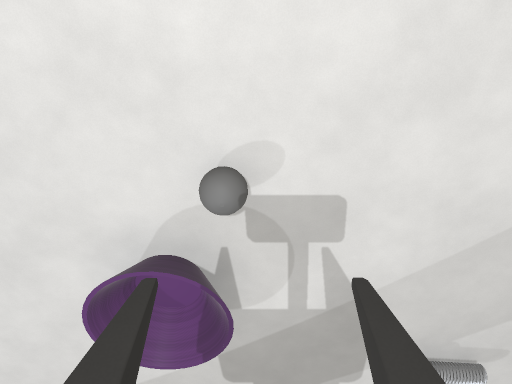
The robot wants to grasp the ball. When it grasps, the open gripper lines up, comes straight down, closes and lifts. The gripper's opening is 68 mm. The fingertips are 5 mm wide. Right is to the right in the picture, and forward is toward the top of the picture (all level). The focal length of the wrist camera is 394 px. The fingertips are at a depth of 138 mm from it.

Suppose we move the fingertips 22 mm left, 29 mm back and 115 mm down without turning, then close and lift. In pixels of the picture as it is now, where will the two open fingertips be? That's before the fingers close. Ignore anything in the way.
(166, 179) and (273, 179)

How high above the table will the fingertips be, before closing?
21 mm

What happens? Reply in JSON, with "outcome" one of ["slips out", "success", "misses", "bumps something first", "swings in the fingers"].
{"outcome": "slips out"}
